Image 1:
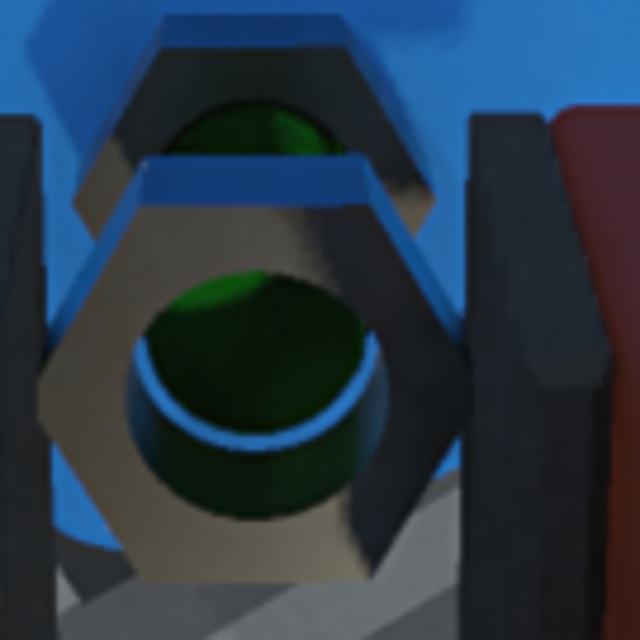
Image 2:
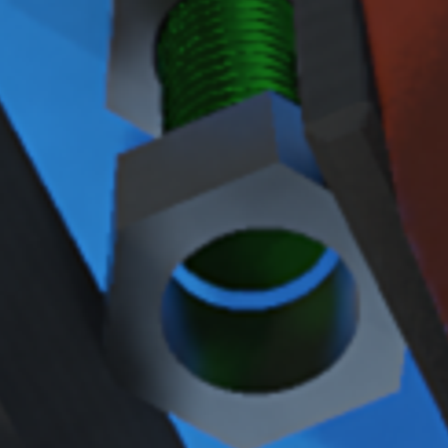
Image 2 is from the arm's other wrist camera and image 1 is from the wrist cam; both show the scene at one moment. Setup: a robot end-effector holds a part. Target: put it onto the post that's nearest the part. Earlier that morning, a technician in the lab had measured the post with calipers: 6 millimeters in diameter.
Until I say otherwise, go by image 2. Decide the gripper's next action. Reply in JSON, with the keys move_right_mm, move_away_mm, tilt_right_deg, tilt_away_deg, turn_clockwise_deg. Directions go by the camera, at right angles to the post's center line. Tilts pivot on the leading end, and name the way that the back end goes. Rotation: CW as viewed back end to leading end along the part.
{"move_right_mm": 0.0, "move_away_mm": -0.1, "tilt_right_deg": 0, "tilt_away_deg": 0, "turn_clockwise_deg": 0}
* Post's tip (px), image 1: [255, 333]
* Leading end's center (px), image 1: [256, 333]
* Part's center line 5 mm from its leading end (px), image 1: [256, 396]
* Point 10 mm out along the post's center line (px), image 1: [256, 469]
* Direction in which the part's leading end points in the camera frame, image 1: [-0.06, -0.23, 0.97]
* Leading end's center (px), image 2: [252, 229]
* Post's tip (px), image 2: [251, 225]
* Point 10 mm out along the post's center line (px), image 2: [269, 397]
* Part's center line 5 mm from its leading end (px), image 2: [260, 310]
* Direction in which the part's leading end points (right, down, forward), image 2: [-0.10, -0.42, 0.90]
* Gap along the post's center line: 0.2 mm
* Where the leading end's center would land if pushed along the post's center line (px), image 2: [252, 226]
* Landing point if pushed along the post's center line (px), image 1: [256, 331]
